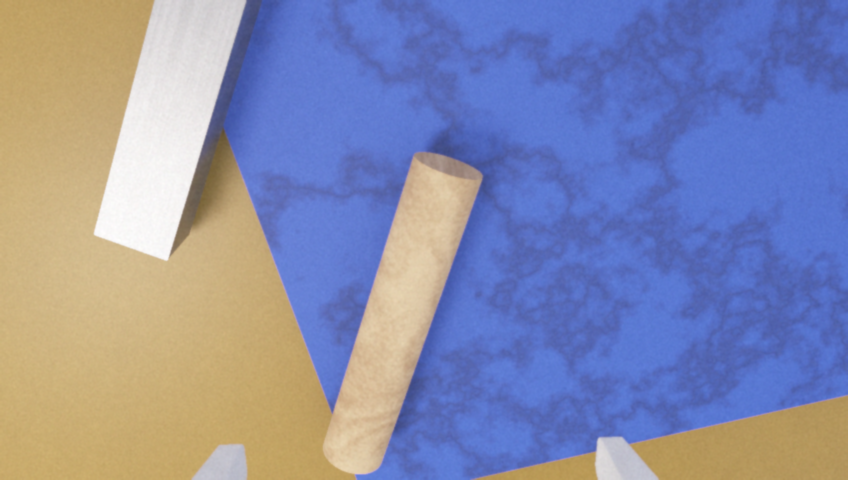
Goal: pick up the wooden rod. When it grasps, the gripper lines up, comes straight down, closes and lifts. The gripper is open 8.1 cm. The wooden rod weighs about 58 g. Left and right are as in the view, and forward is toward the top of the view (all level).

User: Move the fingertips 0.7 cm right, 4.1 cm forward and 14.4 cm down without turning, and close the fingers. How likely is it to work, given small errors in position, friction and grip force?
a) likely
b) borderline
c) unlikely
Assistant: c
